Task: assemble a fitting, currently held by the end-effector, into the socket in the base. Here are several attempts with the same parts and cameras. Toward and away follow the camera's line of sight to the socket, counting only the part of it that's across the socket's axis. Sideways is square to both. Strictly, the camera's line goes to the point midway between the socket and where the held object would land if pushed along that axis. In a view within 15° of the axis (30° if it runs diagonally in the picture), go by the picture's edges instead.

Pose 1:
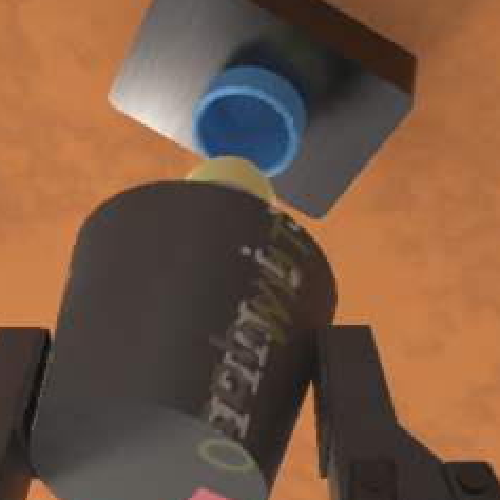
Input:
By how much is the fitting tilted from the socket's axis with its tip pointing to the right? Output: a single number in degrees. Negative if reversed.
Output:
-4

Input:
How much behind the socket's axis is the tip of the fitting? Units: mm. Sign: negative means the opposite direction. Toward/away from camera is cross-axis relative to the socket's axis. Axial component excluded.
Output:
8.1

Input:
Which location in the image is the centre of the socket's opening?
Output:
(243,135)

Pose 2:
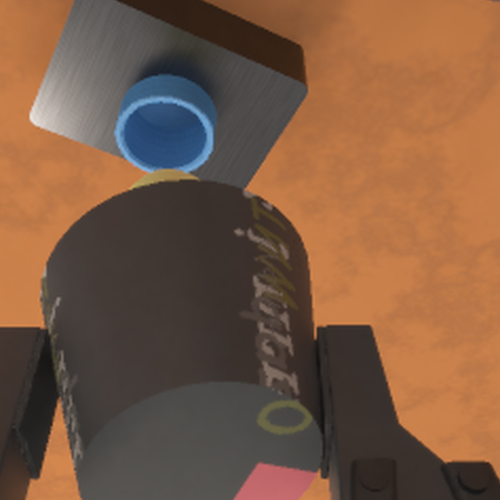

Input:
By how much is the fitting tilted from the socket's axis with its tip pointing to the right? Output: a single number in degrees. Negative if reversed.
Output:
-9

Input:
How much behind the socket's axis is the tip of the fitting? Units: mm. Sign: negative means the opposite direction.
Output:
-2.3

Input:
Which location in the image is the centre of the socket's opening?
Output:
(164,137)

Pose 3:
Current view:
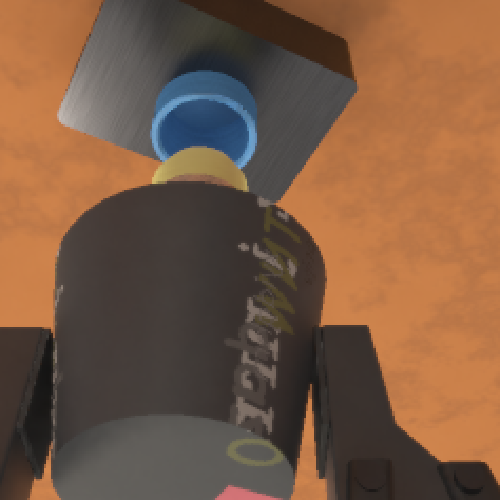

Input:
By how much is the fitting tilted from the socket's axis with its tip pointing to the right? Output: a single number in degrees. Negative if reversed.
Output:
0

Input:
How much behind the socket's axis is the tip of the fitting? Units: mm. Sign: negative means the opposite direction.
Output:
0.0

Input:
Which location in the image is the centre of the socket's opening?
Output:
(204,138)

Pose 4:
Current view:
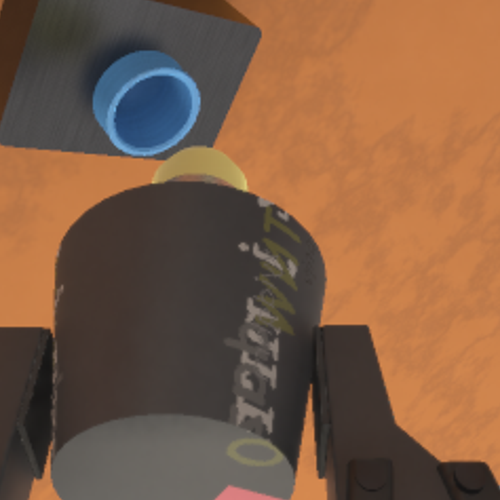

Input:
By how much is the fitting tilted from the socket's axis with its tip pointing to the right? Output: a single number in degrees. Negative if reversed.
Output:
26

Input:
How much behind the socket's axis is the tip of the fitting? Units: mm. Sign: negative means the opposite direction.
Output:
-1.7

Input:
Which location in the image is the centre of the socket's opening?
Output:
(155,113)

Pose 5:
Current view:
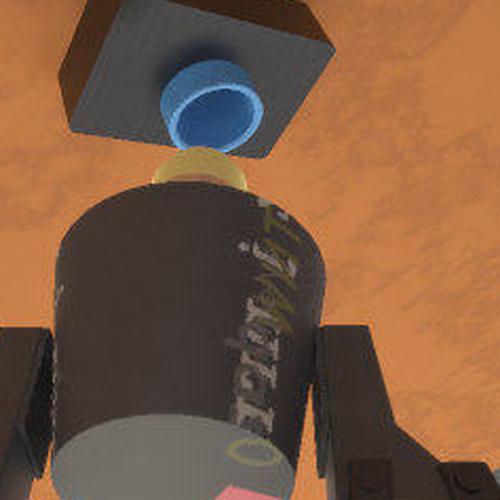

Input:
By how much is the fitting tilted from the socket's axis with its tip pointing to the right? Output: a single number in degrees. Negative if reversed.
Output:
16

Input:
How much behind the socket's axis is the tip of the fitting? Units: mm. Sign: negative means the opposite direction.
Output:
-15.8

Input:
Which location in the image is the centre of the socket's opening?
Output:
(217,122)

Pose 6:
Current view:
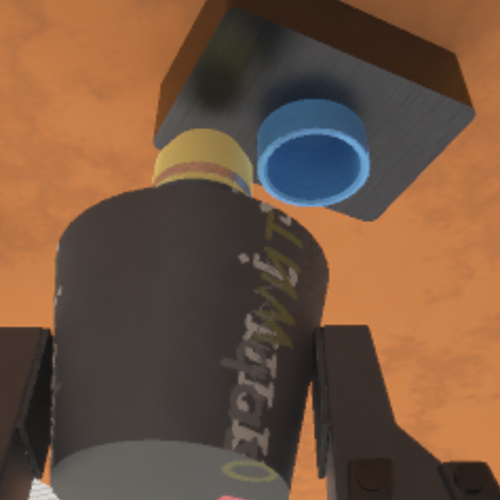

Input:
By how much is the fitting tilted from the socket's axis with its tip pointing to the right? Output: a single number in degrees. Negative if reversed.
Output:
2

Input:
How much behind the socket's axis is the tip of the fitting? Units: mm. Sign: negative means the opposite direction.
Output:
-7.5

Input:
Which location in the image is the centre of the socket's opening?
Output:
(313,170)
